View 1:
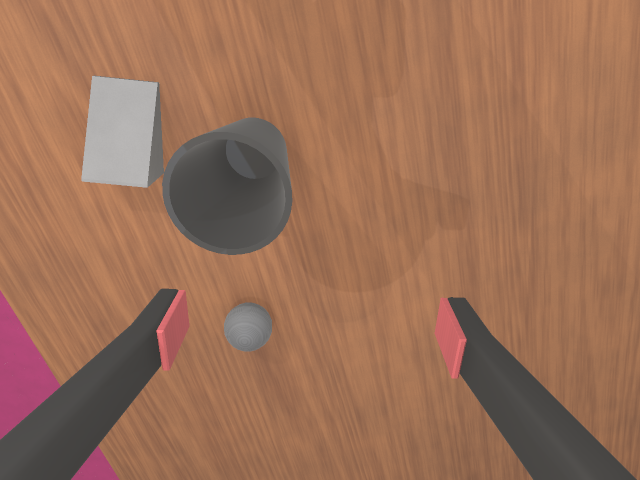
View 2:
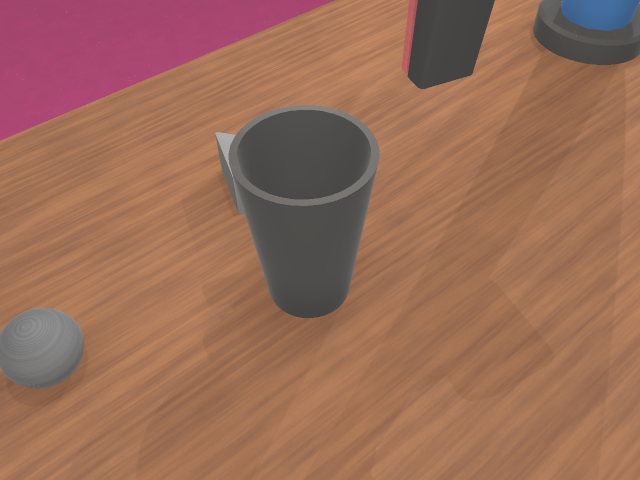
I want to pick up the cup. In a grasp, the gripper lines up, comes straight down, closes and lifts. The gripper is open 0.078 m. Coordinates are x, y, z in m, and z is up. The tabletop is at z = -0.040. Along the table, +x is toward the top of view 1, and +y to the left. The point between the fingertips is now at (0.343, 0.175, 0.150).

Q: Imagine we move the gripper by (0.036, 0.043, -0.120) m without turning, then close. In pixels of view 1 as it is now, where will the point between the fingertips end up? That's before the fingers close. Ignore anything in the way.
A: (235, 123)

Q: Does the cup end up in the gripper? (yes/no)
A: no

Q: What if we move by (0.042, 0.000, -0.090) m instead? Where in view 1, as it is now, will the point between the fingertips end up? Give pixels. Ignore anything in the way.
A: (315, 122)

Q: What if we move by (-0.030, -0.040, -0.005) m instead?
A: (428, 375)
